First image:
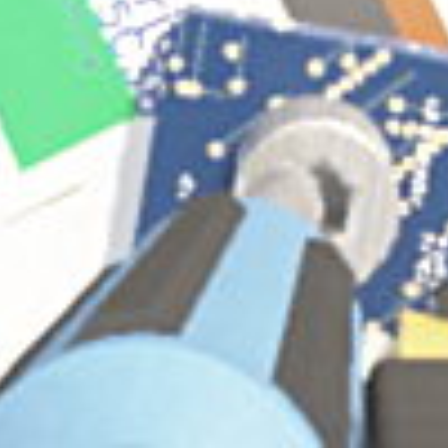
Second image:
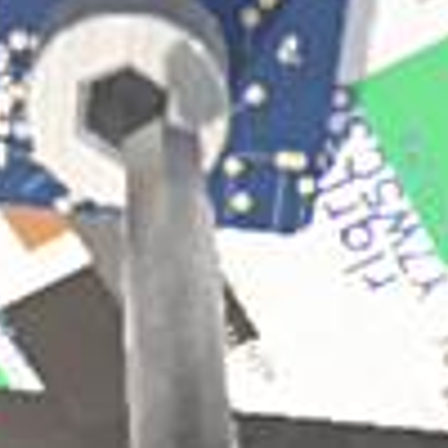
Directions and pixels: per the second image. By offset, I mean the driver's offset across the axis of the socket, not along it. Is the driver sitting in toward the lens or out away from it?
out
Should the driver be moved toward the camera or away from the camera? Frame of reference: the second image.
toward the camera
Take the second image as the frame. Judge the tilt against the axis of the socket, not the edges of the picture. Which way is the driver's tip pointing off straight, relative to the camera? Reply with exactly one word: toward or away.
toward
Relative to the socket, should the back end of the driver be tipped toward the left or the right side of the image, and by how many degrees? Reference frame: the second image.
Toward the left side, 4.3 degrees
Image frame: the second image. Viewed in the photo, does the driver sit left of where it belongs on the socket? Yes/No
No
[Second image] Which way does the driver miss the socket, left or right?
right
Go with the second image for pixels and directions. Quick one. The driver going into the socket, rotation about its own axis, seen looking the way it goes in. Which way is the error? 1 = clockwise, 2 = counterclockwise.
2
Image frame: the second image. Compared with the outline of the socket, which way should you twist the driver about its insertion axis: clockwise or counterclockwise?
Twist it clockwise.
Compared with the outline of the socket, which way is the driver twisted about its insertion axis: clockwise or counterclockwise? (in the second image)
It's twisted counterclockwise.
